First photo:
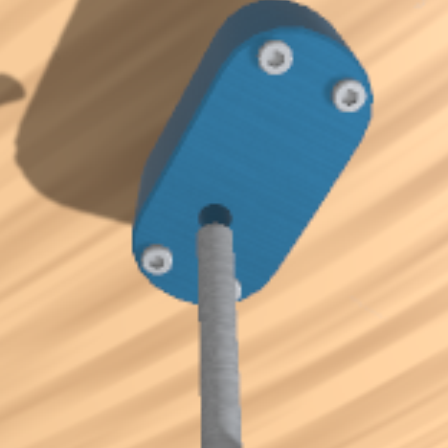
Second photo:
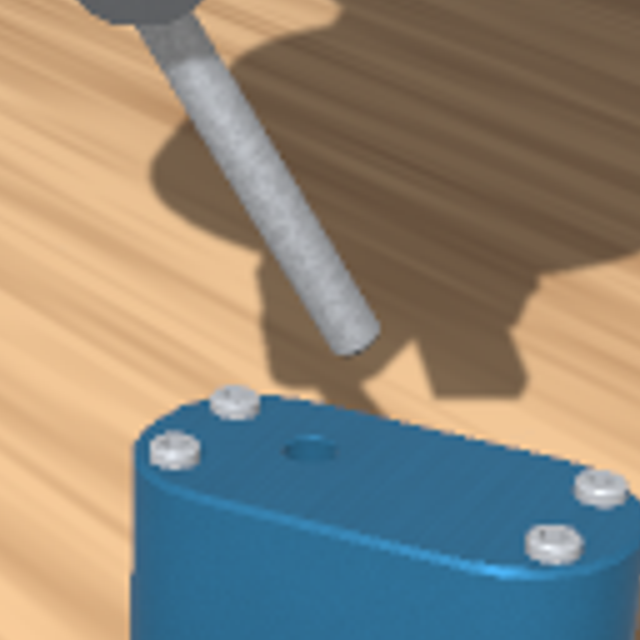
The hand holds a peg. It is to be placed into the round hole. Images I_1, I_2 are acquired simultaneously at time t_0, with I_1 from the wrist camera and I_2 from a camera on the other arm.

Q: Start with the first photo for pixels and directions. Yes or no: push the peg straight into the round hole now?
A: No. Tilt the peg's back end 32° towards the camera, pivoting on its leading end. Move the peg 4 mm away from the camera. Then push it straight in.
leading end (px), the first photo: (214, 229)
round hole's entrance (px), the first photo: (214, 219)
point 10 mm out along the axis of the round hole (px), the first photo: (216, 255)
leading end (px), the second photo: (360, 345)
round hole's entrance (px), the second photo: (310, 450)
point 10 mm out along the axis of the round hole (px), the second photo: (316, 341)
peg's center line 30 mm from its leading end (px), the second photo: (176, 39)
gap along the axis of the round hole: 10 mm
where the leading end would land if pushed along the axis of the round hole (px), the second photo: (354, 449)
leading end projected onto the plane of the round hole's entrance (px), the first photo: (213, 195)
